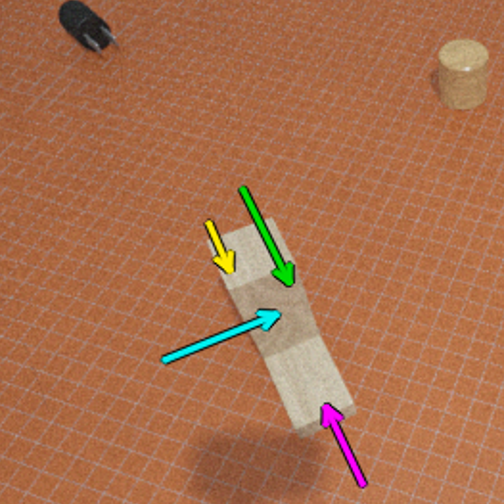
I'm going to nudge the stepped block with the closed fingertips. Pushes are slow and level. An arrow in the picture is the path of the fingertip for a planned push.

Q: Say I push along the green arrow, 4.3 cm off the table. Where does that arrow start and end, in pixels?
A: From [242, 189] to [289, 282]

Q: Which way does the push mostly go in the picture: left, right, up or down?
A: down

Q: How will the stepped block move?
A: It slides, and turns clockwise by about 25° (seen from above).
